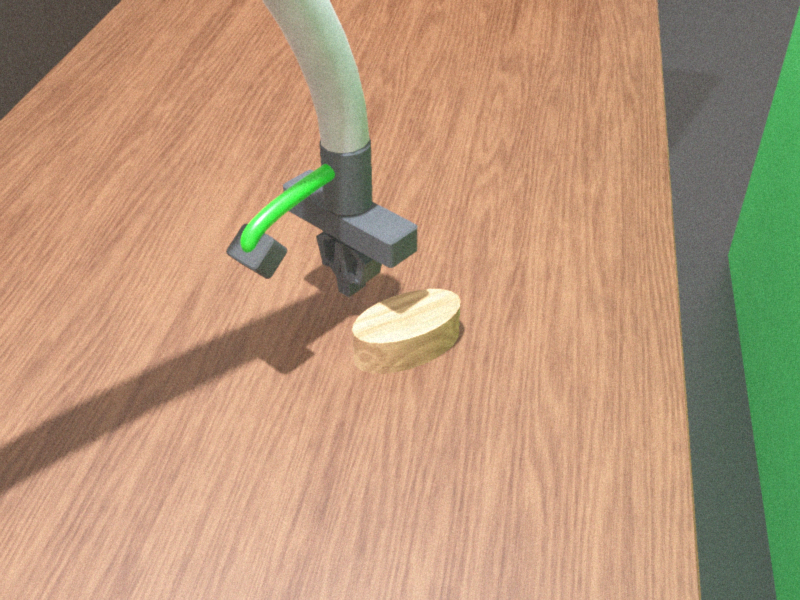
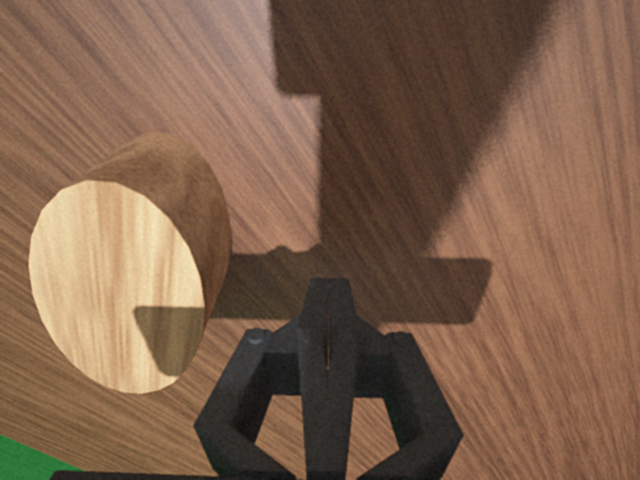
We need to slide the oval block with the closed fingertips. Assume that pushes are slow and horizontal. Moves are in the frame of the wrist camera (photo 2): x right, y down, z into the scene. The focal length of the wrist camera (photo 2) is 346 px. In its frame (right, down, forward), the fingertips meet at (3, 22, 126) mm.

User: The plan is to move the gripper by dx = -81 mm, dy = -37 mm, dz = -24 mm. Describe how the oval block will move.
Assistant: It slides, and turns counterclockwise by about 50° (seen from above).

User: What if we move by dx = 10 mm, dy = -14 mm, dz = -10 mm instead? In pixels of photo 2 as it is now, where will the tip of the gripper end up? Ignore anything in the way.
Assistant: (359, 265)

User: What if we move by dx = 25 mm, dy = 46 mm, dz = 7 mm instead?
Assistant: (394, 416)
